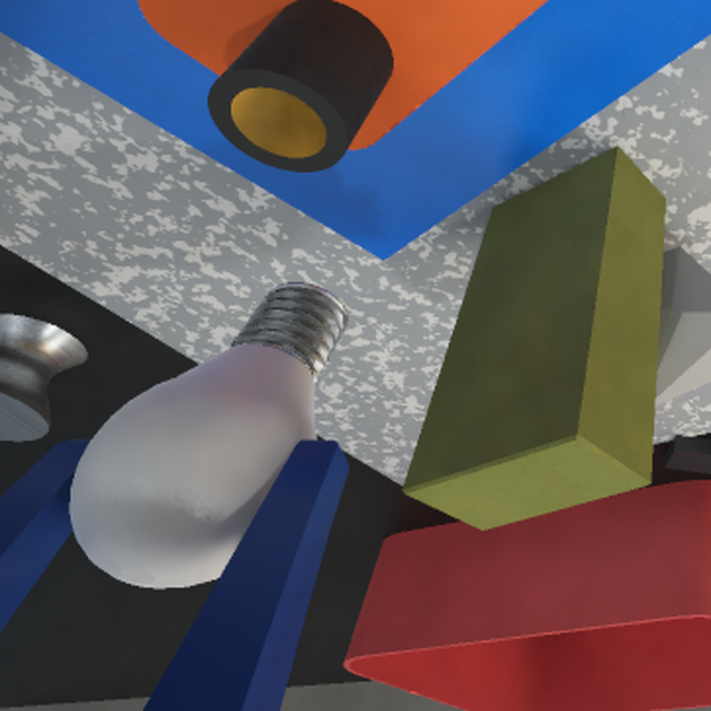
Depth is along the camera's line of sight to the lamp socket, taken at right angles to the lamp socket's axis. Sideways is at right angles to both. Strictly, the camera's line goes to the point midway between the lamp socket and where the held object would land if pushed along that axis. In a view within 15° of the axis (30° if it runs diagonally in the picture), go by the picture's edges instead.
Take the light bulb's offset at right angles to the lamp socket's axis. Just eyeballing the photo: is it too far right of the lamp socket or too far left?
It's too far right.
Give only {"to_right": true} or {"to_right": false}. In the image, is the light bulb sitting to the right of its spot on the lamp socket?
{"to_right": true}
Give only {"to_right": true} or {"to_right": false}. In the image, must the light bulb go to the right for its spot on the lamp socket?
{"to_right": false}
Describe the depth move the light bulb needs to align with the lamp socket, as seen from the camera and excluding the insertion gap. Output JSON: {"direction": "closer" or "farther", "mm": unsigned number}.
{"direction": "closer", "mm": 13.3}
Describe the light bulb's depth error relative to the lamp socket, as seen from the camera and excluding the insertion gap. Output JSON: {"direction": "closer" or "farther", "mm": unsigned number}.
{"direction": "farther", "mm": 13.3}
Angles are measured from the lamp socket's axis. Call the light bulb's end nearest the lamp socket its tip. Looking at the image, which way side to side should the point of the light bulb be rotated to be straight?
Left
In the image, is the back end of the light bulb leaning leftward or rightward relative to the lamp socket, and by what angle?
Leftward, 4°
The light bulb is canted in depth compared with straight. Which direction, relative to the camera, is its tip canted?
Away from the camera
